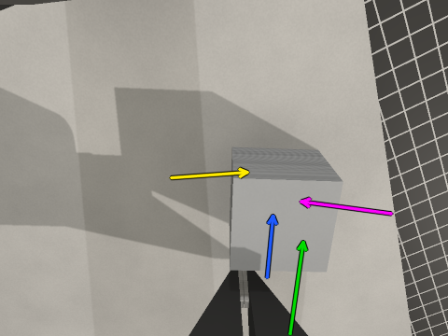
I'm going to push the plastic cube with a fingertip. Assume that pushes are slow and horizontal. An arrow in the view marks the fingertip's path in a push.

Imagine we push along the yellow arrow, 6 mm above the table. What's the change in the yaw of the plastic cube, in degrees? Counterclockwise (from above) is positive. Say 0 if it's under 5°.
-7
